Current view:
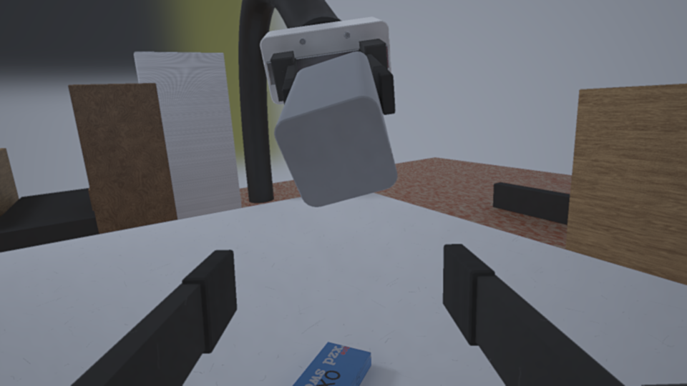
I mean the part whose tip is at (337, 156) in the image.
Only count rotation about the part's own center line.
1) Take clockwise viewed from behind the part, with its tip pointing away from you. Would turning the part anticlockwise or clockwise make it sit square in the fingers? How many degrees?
anticlockwise, 11°

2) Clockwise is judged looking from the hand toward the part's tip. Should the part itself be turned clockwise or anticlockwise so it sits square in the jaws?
anticlockwise

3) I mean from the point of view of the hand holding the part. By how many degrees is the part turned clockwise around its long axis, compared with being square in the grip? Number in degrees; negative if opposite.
11
